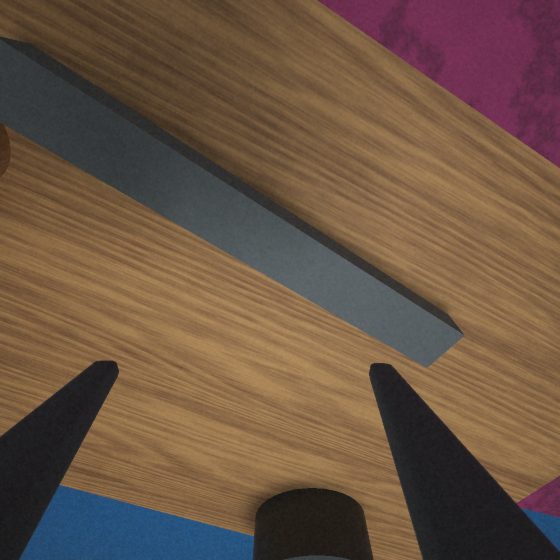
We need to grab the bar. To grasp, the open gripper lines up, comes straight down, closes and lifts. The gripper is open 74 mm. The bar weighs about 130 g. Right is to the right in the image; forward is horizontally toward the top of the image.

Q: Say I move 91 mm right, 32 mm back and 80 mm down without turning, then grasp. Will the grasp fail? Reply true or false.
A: true

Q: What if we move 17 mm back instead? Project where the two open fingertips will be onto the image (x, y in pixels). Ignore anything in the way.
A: (130, 407) and (362, 410)

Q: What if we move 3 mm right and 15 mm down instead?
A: (148, 334) and (368, 337)
